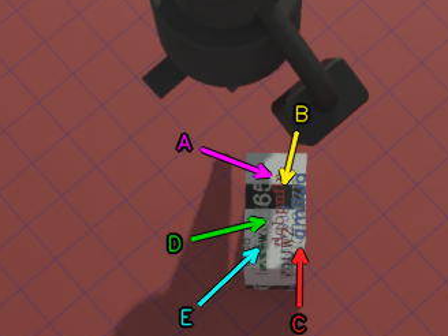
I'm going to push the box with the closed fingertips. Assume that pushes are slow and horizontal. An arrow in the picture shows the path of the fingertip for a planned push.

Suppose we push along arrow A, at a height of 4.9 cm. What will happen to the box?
It slides, and turns clockwise by about 15° (seen from above).
